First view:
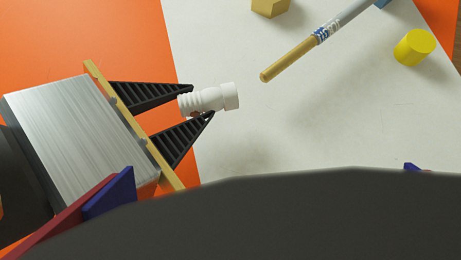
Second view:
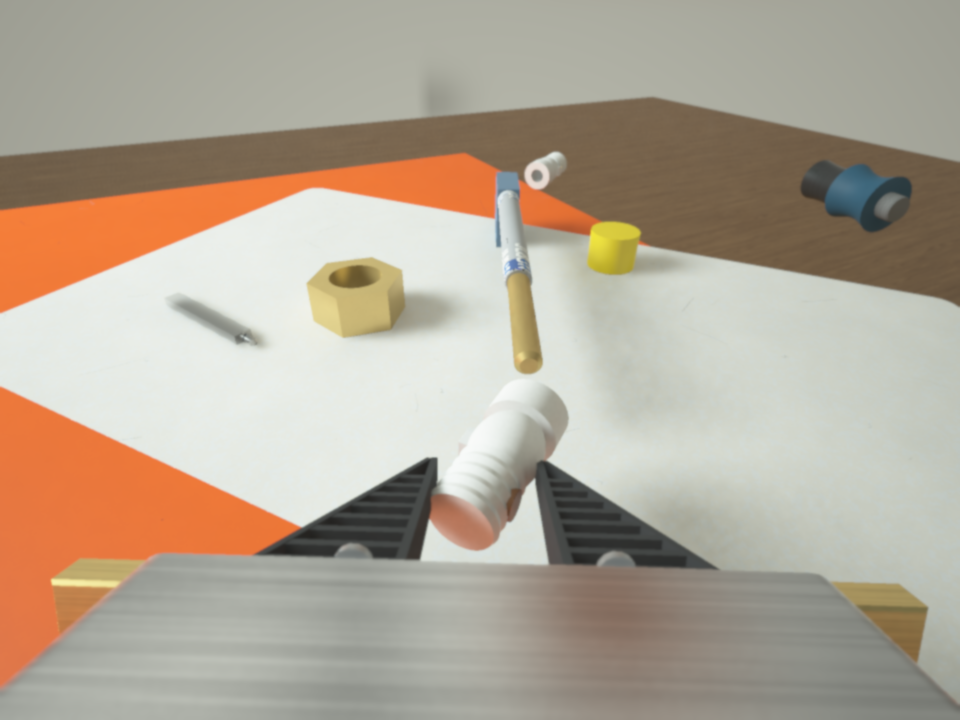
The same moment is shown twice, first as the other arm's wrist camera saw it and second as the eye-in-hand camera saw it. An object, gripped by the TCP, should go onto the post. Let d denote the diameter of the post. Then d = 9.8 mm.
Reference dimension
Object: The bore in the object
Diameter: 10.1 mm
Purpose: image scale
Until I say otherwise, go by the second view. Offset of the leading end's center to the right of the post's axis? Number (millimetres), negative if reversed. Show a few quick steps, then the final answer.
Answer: Leading end at [533, 410], post at [528, 366]
Gap along the axis ≈ 27.0 mm
Pushed straight on, it lands at [526, 355]
Its miss has a component of 0.8 px to the left
Scale that way ≈ 3.08 px/mm
Offset = 0.8 / 3.08 = 0.3 mm
=> -0.3
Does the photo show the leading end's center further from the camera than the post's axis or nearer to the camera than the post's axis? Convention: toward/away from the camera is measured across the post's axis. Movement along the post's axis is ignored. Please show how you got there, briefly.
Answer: The second view: leading end at [533, 410], post at [528, 366]
The first view: leading end at [235, 95], post at [261, 79]
Let g be the gap along the axis, d the offset away from the second view's camera, and s the offset to the right in the second view
s ≈ -0.3 mm
In the second view it looks 12.5 mm out along the axis: 0.59 g + 0.81 d = 12.5
In the first view it looks 23.0 mm out along the axis: 0.9 g + 0.37 d - 0.21 s = 23.0
Solving: g = 27.3 mm, d = -4.5 mm
=> Nearer
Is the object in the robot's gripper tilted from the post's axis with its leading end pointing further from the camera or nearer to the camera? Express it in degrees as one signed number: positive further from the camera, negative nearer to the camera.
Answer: 5
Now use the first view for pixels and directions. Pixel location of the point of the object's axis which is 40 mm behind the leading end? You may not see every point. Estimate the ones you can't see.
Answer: [184, 105]
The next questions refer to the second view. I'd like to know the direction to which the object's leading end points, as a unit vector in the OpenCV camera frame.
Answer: [0.45, -0.50, 0.74]
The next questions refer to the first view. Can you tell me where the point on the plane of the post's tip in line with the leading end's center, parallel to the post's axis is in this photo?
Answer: [261, 75]
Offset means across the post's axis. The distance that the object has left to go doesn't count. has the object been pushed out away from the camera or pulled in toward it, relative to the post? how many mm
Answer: pulled in toward the camera, 3.4 mm
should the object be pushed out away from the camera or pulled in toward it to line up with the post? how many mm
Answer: pushed out away from the camera, 3.4 mm
